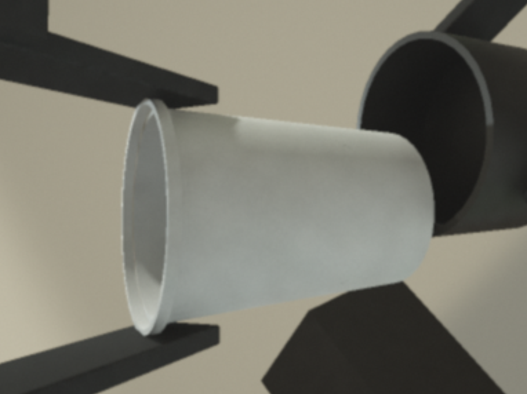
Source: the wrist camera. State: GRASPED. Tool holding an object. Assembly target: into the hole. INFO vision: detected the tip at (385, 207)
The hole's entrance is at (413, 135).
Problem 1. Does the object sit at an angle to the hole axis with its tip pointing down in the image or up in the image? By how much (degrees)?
1° down

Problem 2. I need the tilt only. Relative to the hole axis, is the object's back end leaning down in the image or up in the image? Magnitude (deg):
1° up

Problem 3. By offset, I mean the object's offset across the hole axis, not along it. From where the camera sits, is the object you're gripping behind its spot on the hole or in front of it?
Behind

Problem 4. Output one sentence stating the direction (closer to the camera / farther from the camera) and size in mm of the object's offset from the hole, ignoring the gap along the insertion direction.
The object is 10 mm farther from the camera.

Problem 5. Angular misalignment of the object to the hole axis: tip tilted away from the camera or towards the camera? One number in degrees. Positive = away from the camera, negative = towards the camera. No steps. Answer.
-2

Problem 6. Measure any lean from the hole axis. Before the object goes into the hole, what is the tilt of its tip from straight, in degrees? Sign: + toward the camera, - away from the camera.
+2°

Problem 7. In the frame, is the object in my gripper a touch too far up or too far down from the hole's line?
down

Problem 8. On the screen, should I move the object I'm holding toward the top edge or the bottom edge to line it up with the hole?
top

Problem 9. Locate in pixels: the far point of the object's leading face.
(347, 204)

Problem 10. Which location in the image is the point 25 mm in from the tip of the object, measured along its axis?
(288, 210)

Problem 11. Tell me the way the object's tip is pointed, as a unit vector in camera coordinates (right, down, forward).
[0.84, 0.02, 0.54]

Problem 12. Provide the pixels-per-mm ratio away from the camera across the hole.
2.9

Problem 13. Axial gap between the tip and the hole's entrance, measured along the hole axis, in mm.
1 mm

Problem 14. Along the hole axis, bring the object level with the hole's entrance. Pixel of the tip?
(388, 207)

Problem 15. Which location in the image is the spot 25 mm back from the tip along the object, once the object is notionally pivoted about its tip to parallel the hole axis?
(290, 212)
